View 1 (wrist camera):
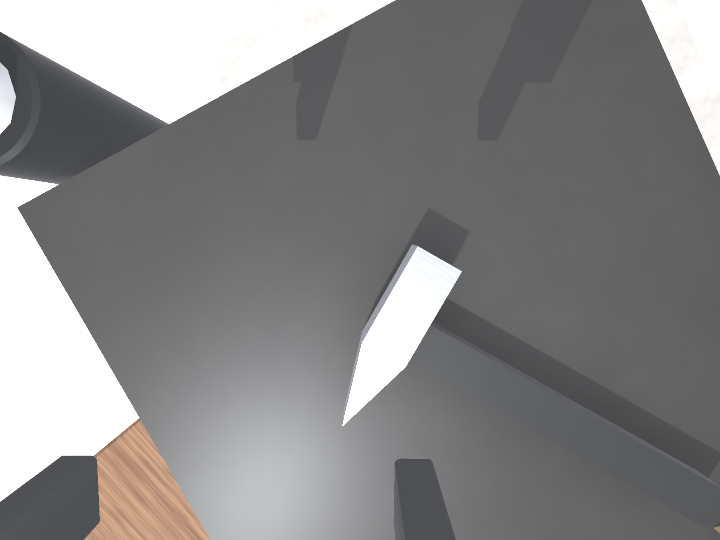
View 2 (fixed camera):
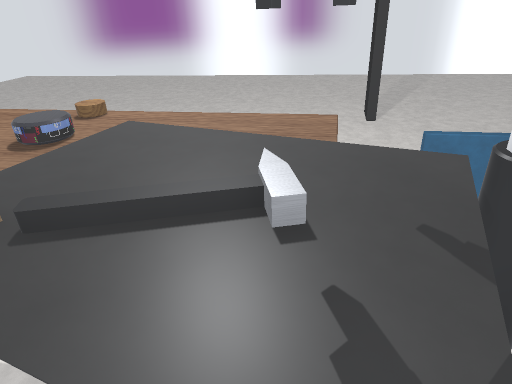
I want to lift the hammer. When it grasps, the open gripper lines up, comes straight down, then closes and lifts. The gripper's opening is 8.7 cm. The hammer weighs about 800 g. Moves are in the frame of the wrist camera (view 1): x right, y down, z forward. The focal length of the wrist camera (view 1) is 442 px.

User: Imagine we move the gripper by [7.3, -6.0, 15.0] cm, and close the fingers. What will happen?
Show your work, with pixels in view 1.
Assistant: Open fingertips: [354, 278] and [491, 279]
Their height above the table: 1.9 cm
Way in: clear.
The fingers overlap it by 1.2 cm from their tips.
Width at the pads: 4.3 cm
Once gripped, the pads press on it about 10° from head-on.
Weight: about 800 g
Center of mass: [416, 333], 3.7 cm horizontally from the middle of where it's gripped
That's more twist than the pads can resist.
Answer: It swings in the fingers, since they grip too far from its center of mass.

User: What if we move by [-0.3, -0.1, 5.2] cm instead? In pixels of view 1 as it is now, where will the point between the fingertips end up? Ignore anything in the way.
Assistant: [271, 425]

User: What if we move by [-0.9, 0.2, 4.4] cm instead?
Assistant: [252, 440]

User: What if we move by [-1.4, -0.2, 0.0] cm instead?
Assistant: [197, 483]

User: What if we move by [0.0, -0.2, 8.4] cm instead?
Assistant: [290, 400]
